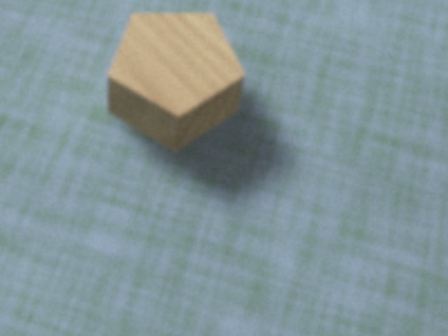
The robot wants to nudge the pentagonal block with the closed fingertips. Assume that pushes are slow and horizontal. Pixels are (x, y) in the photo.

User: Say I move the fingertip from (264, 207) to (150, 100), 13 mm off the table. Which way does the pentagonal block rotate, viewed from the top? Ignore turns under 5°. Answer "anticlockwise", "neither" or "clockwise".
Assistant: clockwise
